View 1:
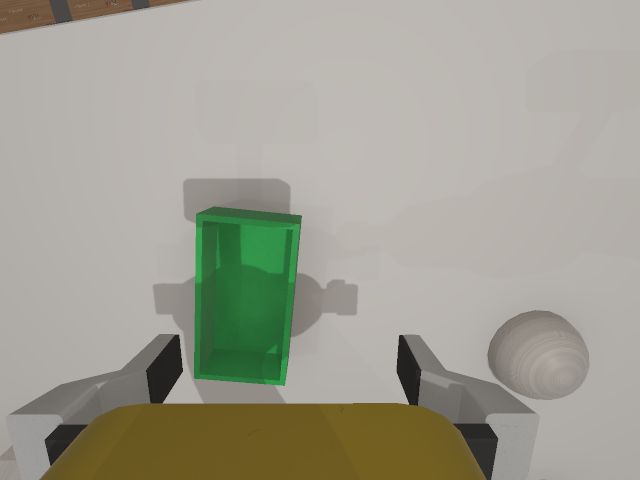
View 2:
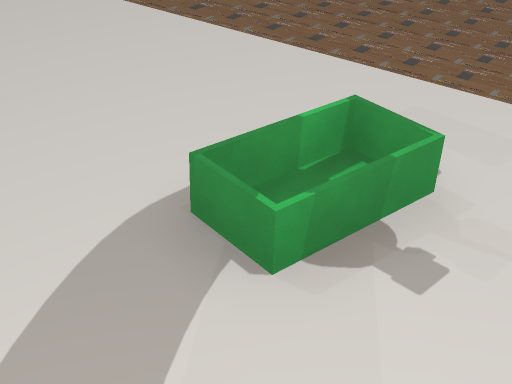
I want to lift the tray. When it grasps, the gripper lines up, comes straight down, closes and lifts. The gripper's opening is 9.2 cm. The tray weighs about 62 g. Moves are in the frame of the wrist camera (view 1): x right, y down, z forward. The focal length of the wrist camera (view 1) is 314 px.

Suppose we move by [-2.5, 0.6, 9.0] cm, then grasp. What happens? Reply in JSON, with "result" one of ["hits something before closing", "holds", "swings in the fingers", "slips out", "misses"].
{"result": "hits something before closing"}

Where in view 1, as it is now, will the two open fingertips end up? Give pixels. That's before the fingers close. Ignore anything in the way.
[202, 316] and [332, 316]

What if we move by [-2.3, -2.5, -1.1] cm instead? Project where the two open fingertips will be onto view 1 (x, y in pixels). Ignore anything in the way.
[111, 299] and [347, 300]

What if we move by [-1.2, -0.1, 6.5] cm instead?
[207, 314] and [353, 314]
